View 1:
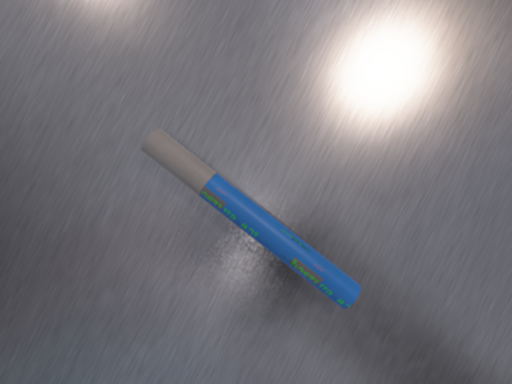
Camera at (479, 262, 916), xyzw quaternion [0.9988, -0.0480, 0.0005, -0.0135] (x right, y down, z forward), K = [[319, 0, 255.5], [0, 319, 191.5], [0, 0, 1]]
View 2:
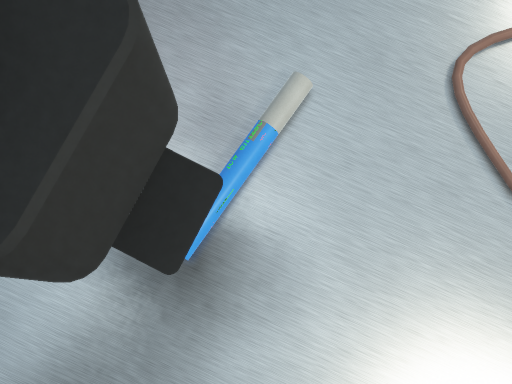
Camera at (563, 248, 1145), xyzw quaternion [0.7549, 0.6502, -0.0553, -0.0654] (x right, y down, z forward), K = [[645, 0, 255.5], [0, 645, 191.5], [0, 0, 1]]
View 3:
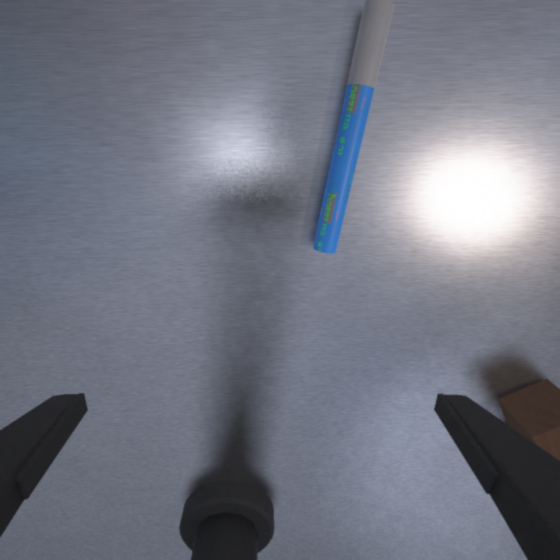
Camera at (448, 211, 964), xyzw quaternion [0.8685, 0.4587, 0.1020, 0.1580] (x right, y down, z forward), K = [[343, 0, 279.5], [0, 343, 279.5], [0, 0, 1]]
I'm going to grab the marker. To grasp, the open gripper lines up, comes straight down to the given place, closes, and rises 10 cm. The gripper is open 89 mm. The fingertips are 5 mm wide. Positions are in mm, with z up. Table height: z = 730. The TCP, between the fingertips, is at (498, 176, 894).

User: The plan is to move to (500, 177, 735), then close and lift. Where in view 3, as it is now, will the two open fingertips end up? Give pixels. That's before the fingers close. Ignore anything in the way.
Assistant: (204, 240) and (333, 242)

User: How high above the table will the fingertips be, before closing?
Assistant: 5 mm

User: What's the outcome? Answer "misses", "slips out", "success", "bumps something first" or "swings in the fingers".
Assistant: bumps something first

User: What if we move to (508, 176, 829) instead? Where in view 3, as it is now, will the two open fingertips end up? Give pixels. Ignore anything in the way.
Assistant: (177, 312) and (378, 314)

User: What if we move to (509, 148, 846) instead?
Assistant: (115, 368) and (333, 368)
